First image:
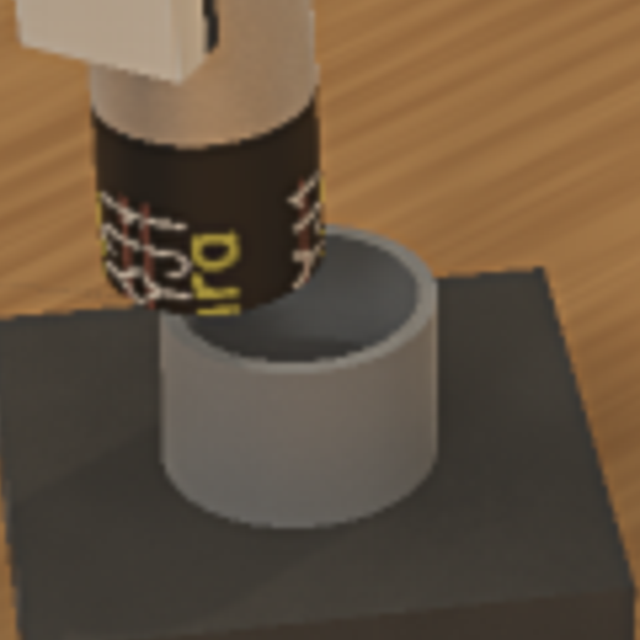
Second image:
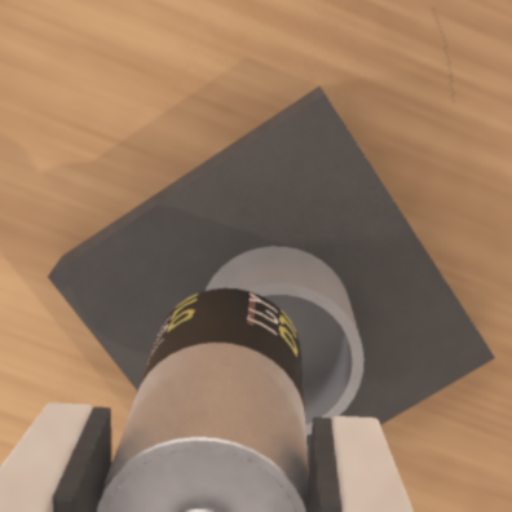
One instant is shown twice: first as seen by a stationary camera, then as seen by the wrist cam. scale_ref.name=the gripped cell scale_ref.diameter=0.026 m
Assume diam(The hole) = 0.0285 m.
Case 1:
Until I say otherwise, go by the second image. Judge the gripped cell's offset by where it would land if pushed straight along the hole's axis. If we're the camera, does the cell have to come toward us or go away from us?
away from us
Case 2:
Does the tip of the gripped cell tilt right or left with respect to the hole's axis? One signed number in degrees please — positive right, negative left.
+2
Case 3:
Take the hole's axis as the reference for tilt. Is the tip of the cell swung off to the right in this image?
Yes.
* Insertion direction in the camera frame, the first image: [-0.05, 0.91, 0.41]
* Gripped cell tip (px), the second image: [228, 356]
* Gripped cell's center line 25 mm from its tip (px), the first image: [202, 73]
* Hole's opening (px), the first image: [298, 296]
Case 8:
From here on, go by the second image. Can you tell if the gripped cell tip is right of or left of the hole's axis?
Left
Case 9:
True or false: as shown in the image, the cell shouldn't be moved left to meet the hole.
True
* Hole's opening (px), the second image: [277, 364]
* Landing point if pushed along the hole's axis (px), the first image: [215, 323]
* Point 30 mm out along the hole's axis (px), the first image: [295, 78]
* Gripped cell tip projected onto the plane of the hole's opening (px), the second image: [229, 333]
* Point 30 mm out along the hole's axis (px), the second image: [282, 452]
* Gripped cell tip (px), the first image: [213, 256]
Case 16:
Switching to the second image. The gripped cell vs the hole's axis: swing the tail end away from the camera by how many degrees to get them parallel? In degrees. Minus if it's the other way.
+1
